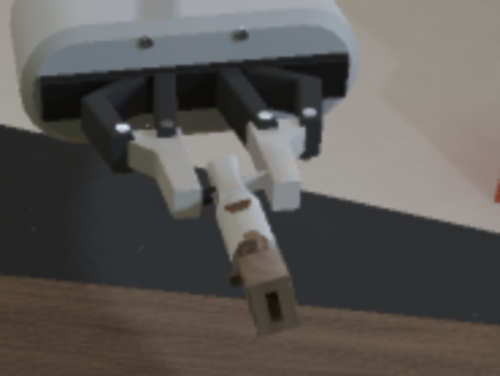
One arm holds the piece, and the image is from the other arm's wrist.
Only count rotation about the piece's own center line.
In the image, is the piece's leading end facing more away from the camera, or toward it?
toward
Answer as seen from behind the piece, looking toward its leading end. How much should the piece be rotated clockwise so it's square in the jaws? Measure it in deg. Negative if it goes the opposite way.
-14
